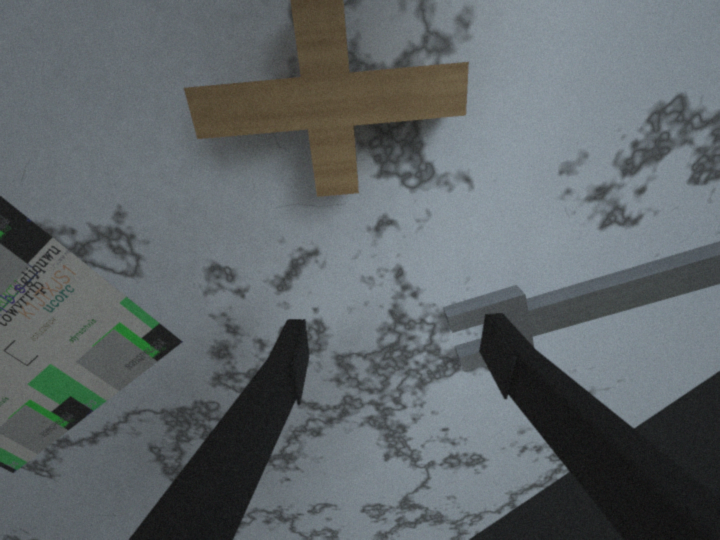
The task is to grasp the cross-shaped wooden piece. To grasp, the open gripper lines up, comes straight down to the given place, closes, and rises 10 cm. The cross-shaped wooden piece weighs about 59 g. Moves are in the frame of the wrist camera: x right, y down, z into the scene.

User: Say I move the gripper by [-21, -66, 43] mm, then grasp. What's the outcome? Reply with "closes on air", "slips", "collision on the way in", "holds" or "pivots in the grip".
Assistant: holds
